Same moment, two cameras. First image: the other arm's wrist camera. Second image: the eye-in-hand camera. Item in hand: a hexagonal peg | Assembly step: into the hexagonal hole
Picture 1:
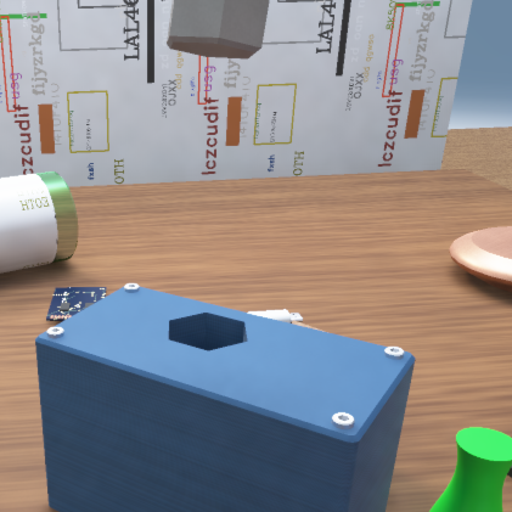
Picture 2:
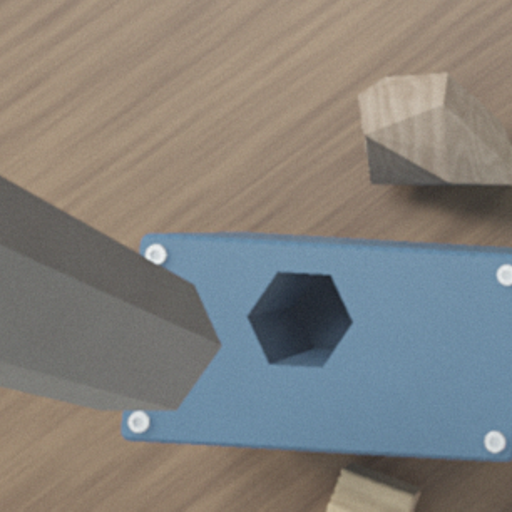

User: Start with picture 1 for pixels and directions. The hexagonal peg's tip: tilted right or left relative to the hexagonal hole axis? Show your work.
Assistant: Tip at x=211, y=50
10 mm back along its center line: x=217, y=10
If it were straight, that would be at x=213, y=9
The difference has a component of 4.5 px right
At about 3.83 px/mm, that's 4.5 / 3.83 = 1.2 mm
Its back end leans asin(1.2 / 10) = 7° that way, so its tip points left
Answer: Left

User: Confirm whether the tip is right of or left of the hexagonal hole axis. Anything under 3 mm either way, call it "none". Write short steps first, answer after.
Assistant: Tip at x=211, y=50, hexagonal hole at x=207, y=330
Gap along the axis ≈ 82.3 mm
Pushed straight in, it lands at x=201, y=327
Its miss has a component of 6.3 px left
Scale that way ≈ 3.15 px/mm
Offset = 6.3 / 3.15 = 2.0 mm
Answer: none

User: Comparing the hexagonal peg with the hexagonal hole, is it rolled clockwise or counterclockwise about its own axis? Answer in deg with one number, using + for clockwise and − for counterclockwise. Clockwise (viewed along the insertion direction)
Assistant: -4

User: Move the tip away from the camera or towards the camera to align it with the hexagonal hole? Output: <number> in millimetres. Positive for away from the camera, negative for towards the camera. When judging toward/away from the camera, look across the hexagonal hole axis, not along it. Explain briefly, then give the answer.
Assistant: Picture 1: tip at x=211, y=50, hexagonal hole at x=207, y=330
Picture 2: tip at x=151, y=347, hexagonal hole at x=300, y=319
Let g be the gap along the axis, d the offset away from picture 1's camera, and s the offset to the right in picture 1
s ≈ -2.0 mm
In picture 1 it looks 75.1 mm out along the axis: 0.9 g + 0.44 d = 75.1
In picture 2 it looks -1.9 mm across the axis (down is positive): -0.98 d - 0.18 s = -1.9
Solving: g = 82.3 mm, d = 2.3 mm
Answer: -2.3

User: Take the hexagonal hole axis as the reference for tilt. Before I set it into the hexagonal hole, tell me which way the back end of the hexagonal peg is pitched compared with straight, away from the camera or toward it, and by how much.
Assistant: Away from the camera by 13°

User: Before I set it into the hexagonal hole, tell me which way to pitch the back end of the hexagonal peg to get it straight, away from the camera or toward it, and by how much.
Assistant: Toward the camera by 13°

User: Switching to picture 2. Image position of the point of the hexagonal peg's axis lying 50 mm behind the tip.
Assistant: x=20, y=296

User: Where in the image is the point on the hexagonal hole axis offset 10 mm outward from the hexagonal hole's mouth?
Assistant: x=287, y=322

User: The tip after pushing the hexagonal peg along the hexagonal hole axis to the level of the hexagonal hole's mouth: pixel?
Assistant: x=289, y=314

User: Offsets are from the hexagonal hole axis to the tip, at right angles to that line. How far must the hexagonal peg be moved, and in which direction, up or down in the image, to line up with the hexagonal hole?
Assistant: 1.9 mm down

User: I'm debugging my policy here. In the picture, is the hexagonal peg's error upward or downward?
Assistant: Upward
